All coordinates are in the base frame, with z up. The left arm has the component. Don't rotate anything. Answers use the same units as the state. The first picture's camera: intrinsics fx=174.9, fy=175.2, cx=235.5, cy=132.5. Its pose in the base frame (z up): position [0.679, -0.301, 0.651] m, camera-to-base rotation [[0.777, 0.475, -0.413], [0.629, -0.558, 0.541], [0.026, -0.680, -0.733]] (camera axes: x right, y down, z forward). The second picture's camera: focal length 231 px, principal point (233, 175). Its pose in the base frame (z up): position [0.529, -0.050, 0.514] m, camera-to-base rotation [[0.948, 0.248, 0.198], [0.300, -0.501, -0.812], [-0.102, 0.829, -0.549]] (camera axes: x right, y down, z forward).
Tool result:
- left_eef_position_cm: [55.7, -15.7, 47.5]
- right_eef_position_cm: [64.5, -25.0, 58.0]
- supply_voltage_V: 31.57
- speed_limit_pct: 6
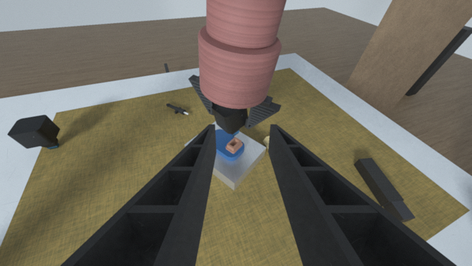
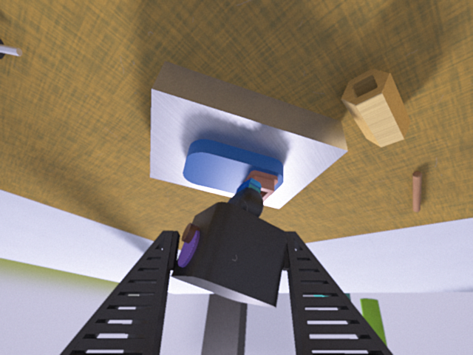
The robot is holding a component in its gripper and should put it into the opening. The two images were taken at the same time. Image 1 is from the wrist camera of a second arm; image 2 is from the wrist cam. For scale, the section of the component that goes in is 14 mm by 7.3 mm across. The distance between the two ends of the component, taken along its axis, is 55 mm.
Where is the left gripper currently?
[55.7, -15.7, 47.5]
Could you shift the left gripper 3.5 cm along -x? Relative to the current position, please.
[-3.5, 0.0, 0.0]
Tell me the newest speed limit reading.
6%
